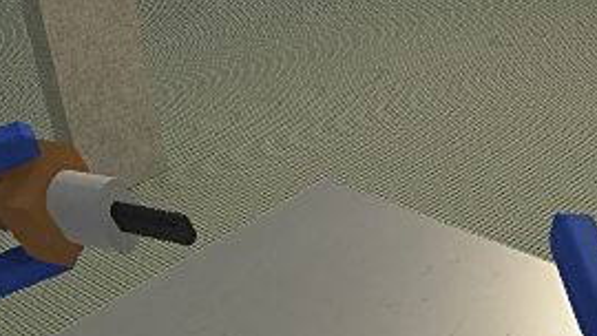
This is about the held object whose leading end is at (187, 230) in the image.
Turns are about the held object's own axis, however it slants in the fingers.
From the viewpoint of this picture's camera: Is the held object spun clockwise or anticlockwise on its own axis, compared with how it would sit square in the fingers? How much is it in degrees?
Anticlockwise, 15 degrees
